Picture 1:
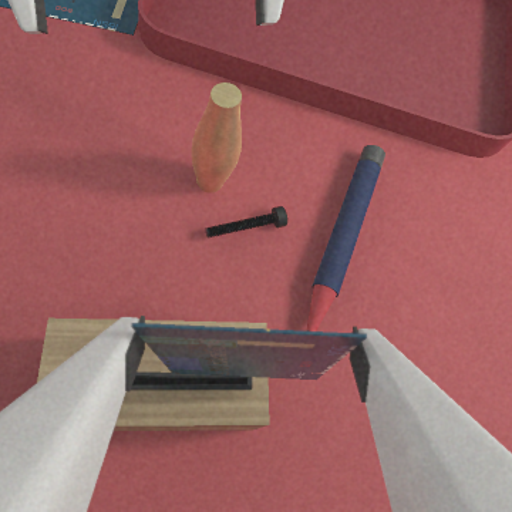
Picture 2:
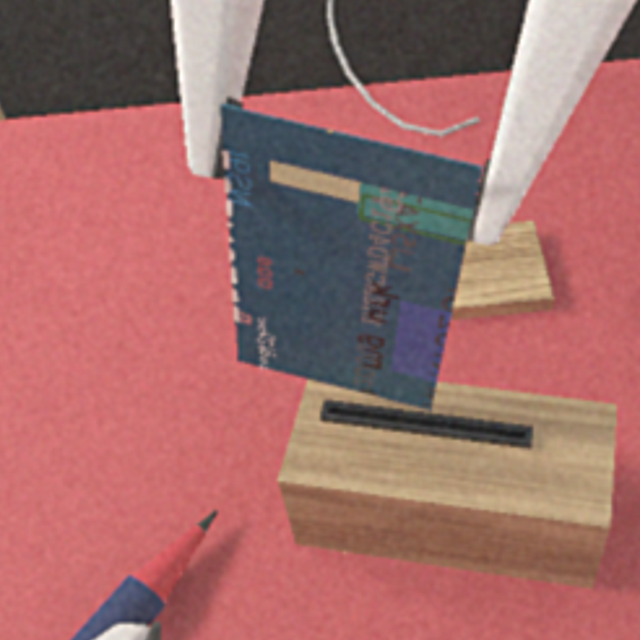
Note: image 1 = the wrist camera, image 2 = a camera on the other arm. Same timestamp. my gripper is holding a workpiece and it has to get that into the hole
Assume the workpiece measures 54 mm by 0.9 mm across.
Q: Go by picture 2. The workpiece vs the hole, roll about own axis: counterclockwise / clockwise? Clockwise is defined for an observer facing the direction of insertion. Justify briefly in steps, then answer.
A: Across its bottom, its midline runs from (242, 362) to (426, 408)
Matched to the hole, that would run from (241, 366) to (427, 404)
So it's rolled about 3° clockwise
Answer: Clockwise
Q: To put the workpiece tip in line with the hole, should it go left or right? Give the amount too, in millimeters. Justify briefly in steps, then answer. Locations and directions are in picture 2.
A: Bottom at (334, 385), hole at (425, 421)
Gap along the axis ≈ 12.4 mm
Pushed straight in, it lands at (338, 411)
Its miss has a component of 85.9 px left
Scale that way ≈ 3.6 px/mm
Offset = 85.9 / 3.6 = 23.9 mm
Answer: Right, 23.9 mm
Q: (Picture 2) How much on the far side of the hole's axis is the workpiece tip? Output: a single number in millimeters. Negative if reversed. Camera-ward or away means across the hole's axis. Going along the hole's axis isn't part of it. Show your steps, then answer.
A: Bottom at (334, 385), hole at (425, 421)
Gap along the axis ≈ 12.4 mm
Pushed straight in, it lands at (338, 411)
Its miss has a component of 18.8 px away from the camera
Scale that way ≈ 2.99 px/mm
Offset = 18.8 / 2.99 = 6.3 mm
Answer: 6.3
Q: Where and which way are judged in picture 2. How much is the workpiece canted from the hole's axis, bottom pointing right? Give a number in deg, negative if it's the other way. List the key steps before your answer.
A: Bottom at (334, 385)
50 mm back along its center line: (342, 258)
If it were straight, that would be at (313, 257)
The difference has a component of 28.9 px right
At about 4.4 px/mm, that's 28.9 / 4.4 = 6.6 mm
Its top leans asin(6.6 / 50) = 8° that way, so its bottom points left
Answer: -8
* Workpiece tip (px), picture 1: (244, 375)
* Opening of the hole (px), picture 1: (176, 380)
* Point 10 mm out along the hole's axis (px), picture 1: (177, 377)
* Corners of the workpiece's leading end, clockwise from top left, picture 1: (176, 371), (312, 377), (312, 380), (175, 373)
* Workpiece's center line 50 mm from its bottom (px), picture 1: (246, 354)
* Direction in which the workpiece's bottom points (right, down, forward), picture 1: [-0.03, 0.47, 0.88]
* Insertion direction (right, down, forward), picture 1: [-0.16, 0.48, 0.86]
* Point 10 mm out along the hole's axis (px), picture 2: (425, 400)
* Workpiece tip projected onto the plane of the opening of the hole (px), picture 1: (240, 379)
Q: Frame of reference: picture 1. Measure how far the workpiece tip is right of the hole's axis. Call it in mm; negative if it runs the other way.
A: 24.7
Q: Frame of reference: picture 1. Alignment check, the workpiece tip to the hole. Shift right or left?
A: Left
